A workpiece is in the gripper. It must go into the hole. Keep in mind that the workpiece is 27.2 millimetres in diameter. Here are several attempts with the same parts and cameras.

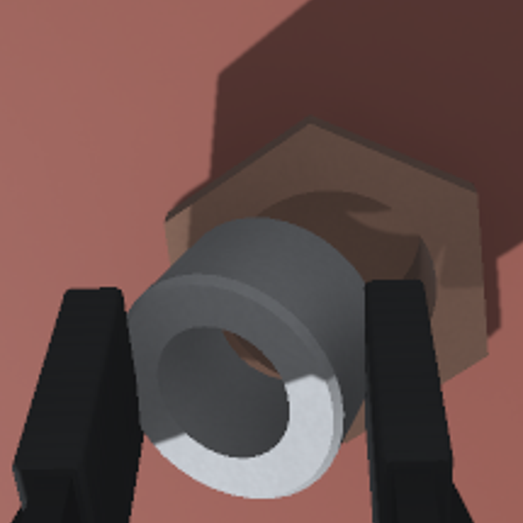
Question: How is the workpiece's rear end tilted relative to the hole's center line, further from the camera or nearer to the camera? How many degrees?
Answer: further, 1 degree

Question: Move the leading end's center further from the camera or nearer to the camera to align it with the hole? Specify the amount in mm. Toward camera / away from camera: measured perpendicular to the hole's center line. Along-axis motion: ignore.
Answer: nearer, 1 mm

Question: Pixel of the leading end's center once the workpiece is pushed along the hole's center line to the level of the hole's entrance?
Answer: (277, 295)

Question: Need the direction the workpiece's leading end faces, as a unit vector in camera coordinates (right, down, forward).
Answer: [0.38, -0.25, 0.89]

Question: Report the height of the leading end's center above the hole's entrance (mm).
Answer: 6 mm

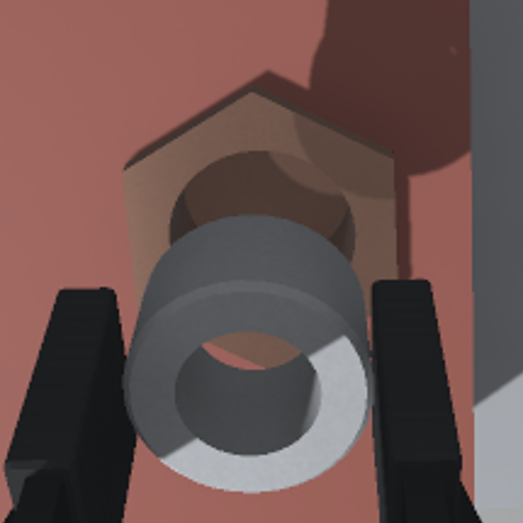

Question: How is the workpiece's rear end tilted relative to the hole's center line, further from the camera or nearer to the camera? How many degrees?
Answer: further, 2 degrees

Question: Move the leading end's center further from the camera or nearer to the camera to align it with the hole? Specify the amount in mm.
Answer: further, 2 mm

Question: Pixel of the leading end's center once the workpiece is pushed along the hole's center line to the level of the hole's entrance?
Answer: (263, 223)

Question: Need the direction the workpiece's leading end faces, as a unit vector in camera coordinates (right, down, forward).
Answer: [0.01, -0.30, 0.95]

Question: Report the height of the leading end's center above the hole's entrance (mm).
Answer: 24 mm

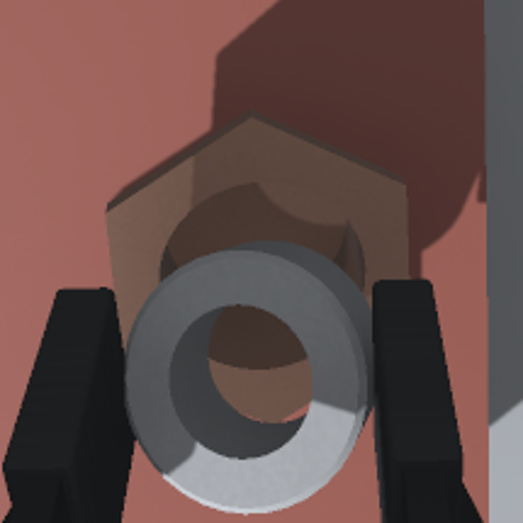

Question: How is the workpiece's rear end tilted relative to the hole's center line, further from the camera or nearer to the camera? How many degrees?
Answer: nearer, 24 degrees

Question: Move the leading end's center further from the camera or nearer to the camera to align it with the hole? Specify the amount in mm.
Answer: nearer, 4 mm

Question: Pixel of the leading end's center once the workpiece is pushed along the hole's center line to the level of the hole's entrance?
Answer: (264, 303)

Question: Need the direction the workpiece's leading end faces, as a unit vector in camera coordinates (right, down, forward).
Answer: [0.21, 0.14, 0.97]

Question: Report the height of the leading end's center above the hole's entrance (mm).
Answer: 12 mm

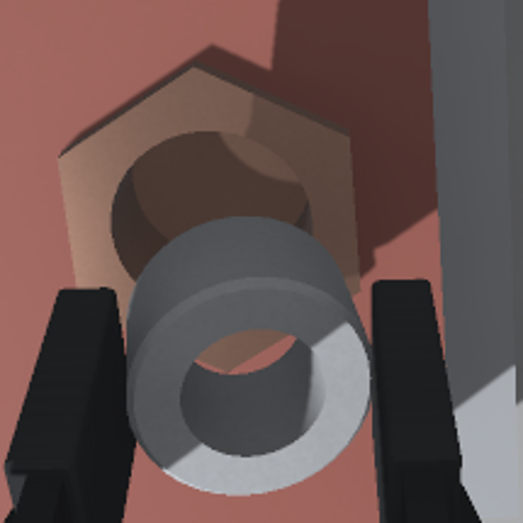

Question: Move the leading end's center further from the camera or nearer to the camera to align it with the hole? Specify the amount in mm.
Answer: nearer, 4 mm

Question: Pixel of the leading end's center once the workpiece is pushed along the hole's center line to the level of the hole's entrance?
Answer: (246, 258)

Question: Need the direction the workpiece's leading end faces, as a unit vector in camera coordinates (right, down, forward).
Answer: [-0.15, -0.27, 0.95]

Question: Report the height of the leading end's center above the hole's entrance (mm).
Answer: 15 mm

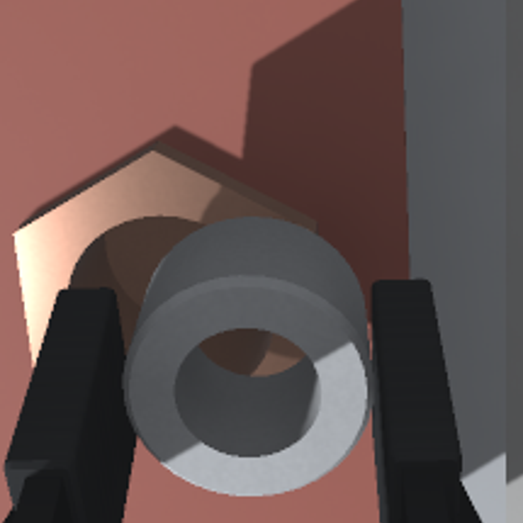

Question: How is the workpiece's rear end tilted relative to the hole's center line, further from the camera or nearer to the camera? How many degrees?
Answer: nearer, 3 degrees

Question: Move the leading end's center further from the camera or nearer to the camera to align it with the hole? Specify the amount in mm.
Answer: further, 7 mm

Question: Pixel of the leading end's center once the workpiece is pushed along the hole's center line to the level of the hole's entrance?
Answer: (260, 294)

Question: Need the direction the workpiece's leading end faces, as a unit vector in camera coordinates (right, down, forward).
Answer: [0.02, -0.24, 0.97]

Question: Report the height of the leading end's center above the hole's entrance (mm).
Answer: 6 mm

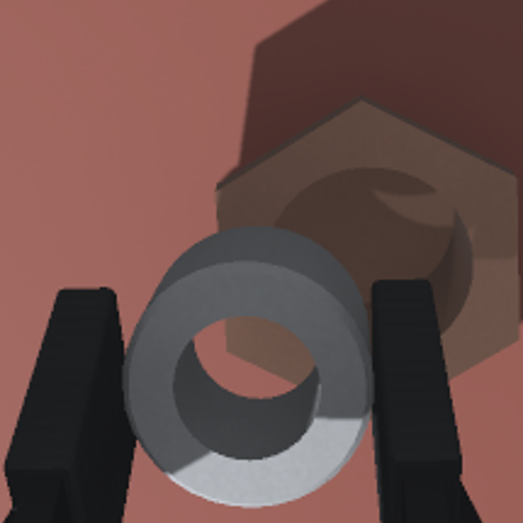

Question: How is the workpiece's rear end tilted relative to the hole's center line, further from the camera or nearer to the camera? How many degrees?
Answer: nearer, 7 degrees

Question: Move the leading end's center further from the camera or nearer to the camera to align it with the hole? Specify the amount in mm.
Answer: nearer, 4 mm

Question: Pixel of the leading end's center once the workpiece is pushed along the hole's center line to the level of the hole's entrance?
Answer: (261, 295)

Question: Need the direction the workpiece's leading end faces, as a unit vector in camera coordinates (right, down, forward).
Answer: [0.05, -0.06, 1.00]

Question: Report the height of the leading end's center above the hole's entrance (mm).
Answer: 11 mm
